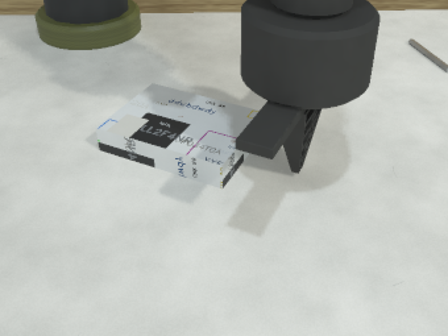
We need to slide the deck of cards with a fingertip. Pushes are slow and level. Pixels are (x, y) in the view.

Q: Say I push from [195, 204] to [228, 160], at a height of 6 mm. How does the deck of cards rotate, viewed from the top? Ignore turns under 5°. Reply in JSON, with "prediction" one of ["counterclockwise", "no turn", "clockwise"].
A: {"prediction": "counterclockwise"}

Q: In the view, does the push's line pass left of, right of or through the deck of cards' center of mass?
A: Right of it

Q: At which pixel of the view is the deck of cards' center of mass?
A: [184, 130]

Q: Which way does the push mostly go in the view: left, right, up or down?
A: up
